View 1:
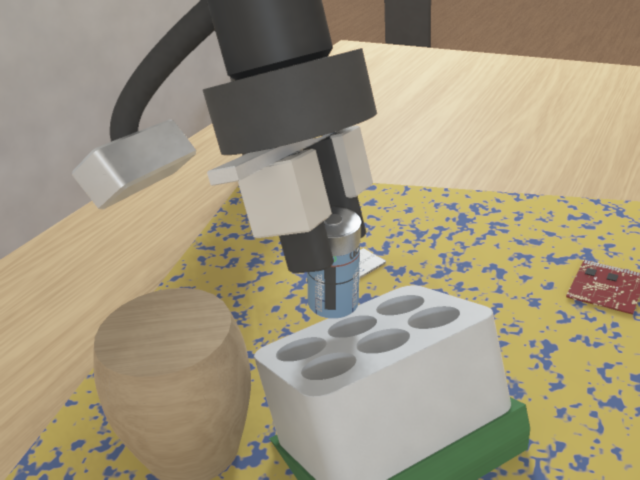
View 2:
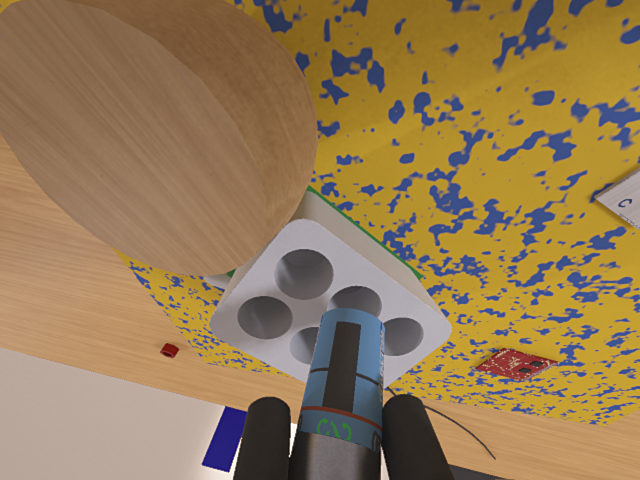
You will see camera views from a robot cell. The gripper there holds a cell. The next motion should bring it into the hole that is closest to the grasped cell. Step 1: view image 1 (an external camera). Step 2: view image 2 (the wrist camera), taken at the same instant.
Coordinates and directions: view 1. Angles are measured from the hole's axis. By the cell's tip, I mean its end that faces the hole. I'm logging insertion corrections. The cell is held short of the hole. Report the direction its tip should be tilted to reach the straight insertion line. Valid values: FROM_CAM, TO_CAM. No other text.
TO_CAM
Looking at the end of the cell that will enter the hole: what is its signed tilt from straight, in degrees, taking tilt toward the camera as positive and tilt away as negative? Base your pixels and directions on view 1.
-22°
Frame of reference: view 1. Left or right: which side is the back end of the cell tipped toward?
Right
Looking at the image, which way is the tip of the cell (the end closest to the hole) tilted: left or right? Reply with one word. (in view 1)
left
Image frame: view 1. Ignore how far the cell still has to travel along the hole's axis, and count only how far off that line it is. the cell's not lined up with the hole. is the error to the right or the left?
to the left
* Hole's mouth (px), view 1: (352, 326)
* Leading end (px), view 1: (333, 301)
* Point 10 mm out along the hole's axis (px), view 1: (347, 308)
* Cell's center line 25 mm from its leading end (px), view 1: (333, 263)
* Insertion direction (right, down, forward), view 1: [0.24, 0.94, 0.25]
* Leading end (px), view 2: (352, 324)
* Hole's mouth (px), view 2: (354, 308)
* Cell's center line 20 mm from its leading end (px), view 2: (345, 376)
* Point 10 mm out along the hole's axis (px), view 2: (358, 323)
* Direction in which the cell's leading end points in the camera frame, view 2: [0.21, -0.68, 0.70]
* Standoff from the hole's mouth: 16 mm
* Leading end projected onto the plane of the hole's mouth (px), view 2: (346, 300)
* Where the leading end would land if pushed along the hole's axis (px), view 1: (340, 330)
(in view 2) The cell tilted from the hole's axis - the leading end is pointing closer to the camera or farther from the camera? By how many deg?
17° closer
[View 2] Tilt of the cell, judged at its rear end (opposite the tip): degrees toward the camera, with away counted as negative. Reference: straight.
-17°
